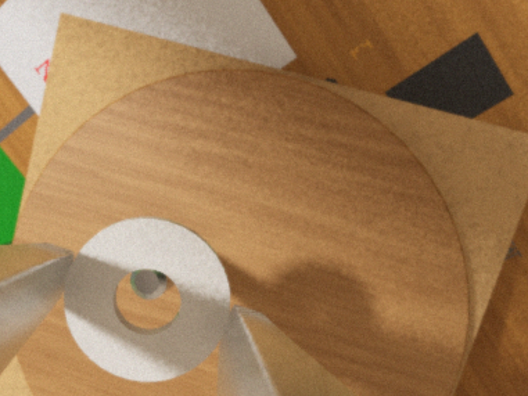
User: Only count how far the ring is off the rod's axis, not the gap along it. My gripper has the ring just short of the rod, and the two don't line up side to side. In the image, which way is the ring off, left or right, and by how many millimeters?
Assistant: Right, 2 mm
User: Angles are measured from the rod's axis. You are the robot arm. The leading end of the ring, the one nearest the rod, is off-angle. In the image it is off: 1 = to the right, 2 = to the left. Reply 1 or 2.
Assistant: 2
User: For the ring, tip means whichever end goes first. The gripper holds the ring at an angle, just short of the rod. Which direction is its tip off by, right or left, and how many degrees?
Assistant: Left, 11 degrees
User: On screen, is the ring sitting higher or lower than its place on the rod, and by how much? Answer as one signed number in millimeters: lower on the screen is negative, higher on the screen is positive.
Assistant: -2 mm
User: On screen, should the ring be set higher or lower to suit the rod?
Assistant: higher
